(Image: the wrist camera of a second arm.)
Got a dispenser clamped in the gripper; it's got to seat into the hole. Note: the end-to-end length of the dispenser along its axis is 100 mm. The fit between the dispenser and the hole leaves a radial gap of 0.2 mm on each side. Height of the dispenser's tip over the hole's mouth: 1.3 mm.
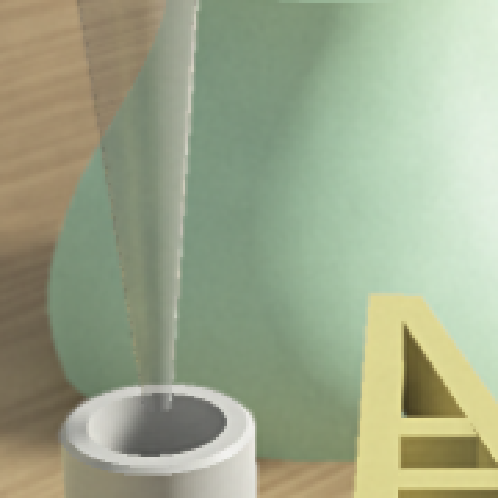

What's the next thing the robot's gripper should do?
It's lined up and straight, so push it straight in.
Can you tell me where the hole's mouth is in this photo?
(157, 423)
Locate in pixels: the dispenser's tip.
(157, 406)
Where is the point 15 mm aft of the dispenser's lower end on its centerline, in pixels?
(146, 190)
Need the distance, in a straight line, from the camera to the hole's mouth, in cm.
14.0 cm
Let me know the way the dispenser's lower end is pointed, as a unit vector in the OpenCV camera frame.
[-0.01, 0.91, 0.41]
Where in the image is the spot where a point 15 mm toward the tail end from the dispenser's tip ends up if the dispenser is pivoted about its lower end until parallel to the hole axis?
(146, 190)
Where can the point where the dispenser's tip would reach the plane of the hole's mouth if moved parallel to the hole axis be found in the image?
(157, 424)
